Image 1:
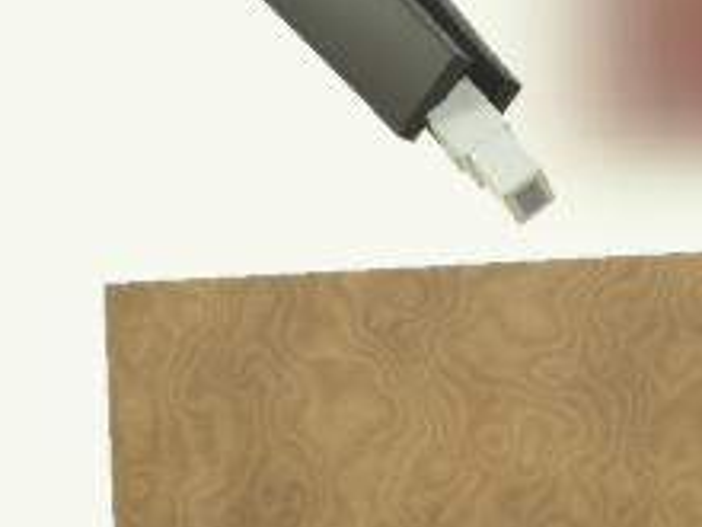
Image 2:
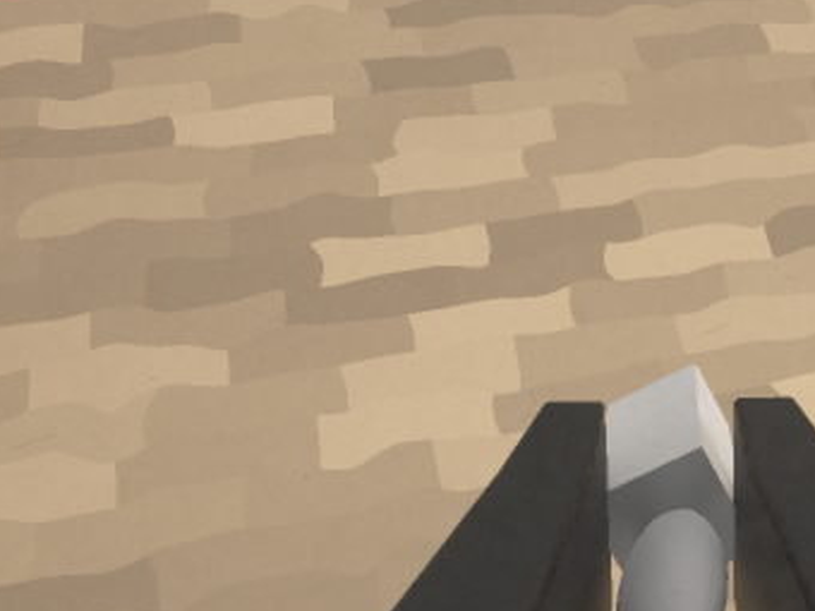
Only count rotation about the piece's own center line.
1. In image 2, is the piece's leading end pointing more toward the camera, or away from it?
away

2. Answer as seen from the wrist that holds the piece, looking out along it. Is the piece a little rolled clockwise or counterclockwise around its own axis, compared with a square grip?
counterclockwise

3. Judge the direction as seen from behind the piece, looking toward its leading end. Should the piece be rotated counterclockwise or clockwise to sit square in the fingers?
clockwise

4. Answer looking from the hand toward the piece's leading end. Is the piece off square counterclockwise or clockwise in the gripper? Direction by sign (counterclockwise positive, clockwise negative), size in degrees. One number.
+26.1

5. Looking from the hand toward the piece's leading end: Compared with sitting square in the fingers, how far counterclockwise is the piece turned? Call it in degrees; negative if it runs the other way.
+26.1
